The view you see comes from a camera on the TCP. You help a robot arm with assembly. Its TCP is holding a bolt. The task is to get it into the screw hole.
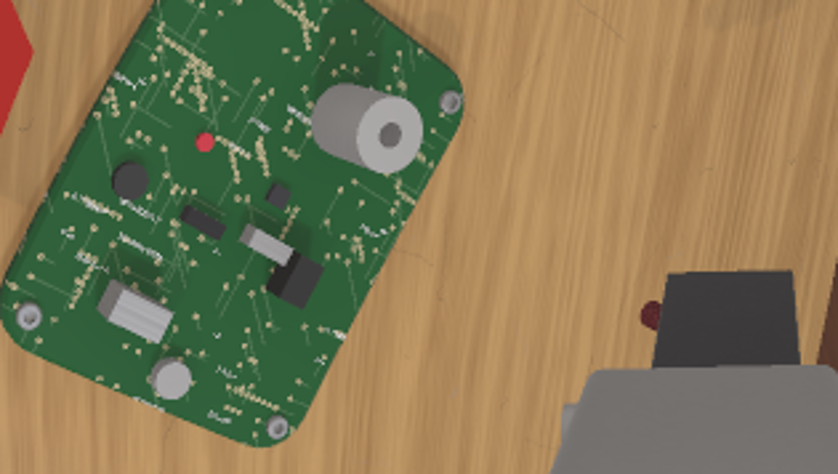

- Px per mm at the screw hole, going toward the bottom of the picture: 6.3
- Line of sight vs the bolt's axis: 46 deg
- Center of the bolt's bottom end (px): (649, 313)
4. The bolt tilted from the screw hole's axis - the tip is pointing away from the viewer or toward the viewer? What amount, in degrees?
Can't tell exactly from this view: somewhere between 35 deg toward and 11 deg away. A closer look or another angle would help.
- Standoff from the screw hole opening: 48.3 mm
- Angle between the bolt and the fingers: 46 deg
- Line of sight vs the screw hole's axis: 33 deg
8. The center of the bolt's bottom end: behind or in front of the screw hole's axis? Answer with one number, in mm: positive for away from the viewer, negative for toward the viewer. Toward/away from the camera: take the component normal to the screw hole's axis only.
19.7
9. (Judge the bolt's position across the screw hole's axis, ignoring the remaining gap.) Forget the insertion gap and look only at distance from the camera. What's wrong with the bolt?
Too far from the camera.
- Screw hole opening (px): (390, 135)
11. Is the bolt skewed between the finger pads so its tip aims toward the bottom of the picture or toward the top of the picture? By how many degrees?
Unclear from this view: probably between 23 deg up and 25 deg down. I'd look again from closer, or from another side.
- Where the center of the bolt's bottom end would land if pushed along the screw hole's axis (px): (456, 233)
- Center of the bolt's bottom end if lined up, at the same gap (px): (583, 199)
